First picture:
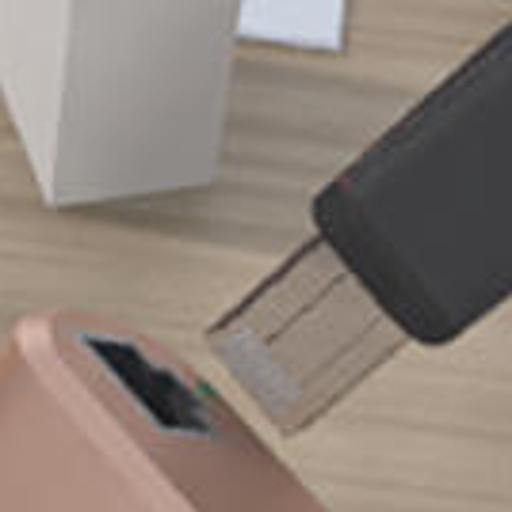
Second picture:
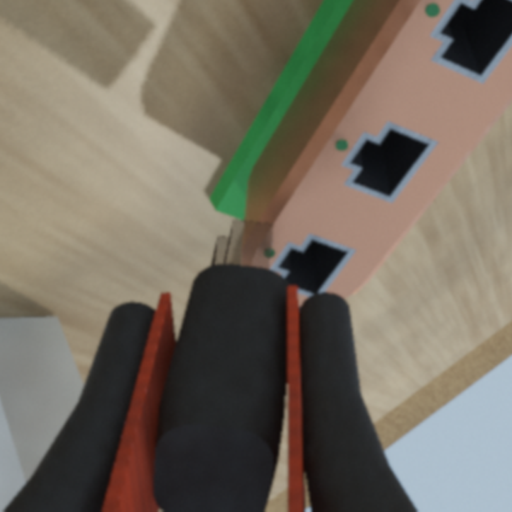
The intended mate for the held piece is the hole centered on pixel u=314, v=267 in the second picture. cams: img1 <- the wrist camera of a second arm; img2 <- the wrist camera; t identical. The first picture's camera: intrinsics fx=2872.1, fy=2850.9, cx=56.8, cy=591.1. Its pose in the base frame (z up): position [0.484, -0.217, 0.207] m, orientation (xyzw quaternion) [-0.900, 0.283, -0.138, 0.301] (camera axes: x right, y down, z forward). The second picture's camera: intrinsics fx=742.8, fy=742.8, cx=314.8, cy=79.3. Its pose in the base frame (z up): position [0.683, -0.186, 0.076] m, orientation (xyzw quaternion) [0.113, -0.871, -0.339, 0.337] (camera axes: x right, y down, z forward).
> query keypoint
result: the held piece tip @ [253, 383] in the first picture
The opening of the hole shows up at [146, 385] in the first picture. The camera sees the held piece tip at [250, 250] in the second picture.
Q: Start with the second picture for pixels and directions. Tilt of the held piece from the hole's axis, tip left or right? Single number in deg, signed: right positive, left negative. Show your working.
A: Tip at [250, 250]
30 mm back along its center line: [227, 389]
If it were straight, that would be at [237, 423]
The difference has a component of 9.3 px left
At about 7.87 px/mm, that's 9.3 / 7.87 = 1.2 mm
Its tail end leans asin(1.2 / 30) = 2° that way, so its tip points right
=> 2
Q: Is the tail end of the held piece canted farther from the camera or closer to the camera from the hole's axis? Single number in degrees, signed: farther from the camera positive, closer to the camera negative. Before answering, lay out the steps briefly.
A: Tip at [250, 250]
30 mm back along its center line: [227, 389]
If it were straight, that would be at [237, 423]
The difference has a component of 28.8 px closer to the camera
At about 4.63 px/mm, that's 28.8 / 4.63 = 6.2 mm
Its tail end leans asin(6.2 / 30) = 12° that way, so its tip points farther from the camera
=> -12
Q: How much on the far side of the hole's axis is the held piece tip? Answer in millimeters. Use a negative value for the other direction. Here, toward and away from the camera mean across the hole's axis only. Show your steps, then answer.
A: The second picture: tip at [250, 250], hole at [314, 267]
The first picture: tip at [253, 383], hole at [146, 385]
Let g be the gap along the axis, d the offset away from the second picture's camera, and s the offset to the right in the second picture
s ≈ -10.7 mm
In the second picture it looks -2.8 mm out along the axis: 0.74 g + 0.67 d + 0.04 s = -2.8
In the first picture it looks 7.6 mm across the axis (right is positive): -0.99 d - 0.15 s = 7.6
Solving: g = 2.3 mm, d = -6.1 mm
=> -6.1
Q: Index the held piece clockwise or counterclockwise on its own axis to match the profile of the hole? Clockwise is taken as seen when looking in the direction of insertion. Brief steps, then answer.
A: Across its tip, its midline runs from [223, 247] to [277, 253]
Matched to the hole, that would run from [225, 240] to [274, 261]
So it's rolled about 20° counterclockwise
=> Clockwise
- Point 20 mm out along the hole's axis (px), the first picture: [278, 199]
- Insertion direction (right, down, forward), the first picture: [-0.53, 0.74, 0.42]
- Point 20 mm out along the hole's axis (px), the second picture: [316, 370]
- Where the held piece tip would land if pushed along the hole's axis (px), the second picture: [251, 240]
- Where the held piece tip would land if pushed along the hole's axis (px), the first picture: [239, 403]
